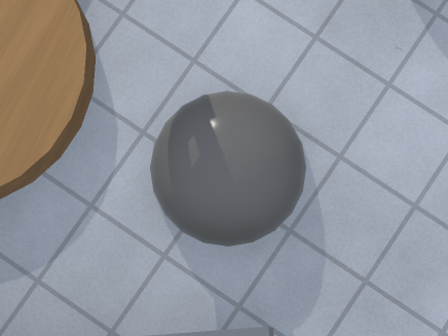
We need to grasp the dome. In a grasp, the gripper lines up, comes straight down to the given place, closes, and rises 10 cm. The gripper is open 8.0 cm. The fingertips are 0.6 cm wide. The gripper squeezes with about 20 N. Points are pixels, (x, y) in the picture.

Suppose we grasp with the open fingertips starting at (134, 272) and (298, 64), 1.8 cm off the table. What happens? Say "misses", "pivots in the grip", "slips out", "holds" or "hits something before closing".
slips out
